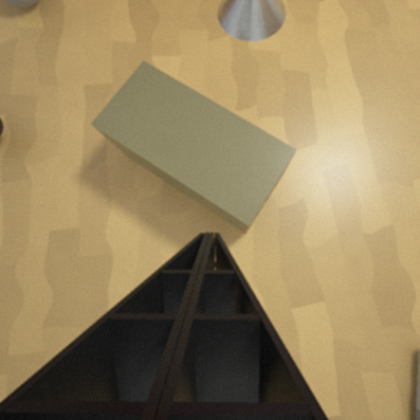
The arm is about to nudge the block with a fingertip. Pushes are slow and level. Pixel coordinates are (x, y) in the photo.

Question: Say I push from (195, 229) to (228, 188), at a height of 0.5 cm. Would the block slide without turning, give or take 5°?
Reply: No.
